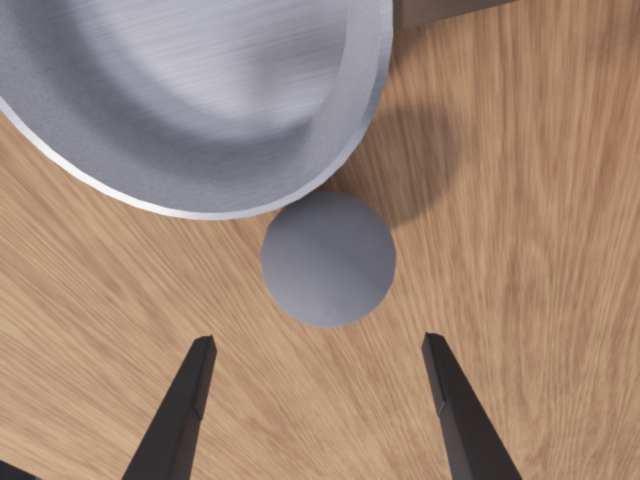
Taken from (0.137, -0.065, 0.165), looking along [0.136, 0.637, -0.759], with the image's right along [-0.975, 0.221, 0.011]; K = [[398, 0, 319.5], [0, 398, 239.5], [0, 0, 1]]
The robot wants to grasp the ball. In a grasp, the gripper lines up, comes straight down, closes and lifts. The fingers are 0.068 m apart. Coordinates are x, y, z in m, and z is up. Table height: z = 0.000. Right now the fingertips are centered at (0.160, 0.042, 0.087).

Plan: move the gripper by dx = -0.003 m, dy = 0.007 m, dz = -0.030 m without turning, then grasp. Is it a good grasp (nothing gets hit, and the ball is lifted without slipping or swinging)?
No

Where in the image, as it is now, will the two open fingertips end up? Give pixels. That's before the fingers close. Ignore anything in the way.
(244, 287) and (416, 285)

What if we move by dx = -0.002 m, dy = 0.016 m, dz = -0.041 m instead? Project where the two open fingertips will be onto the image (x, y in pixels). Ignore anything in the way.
(251, 283) and (409, 281)

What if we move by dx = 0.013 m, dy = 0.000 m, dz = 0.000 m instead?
(179, 348) and (384, 345)

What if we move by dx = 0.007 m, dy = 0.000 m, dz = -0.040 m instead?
(217, 261) and (385, 259)

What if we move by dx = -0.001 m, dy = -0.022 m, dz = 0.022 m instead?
(168, 365) and (438, 362)

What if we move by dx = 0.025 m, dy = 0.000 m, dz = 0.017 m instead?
(127, 401) and (352, 398)

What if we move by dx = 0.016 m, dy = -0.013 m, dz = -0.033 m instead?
(178, 254) and (360, 252)
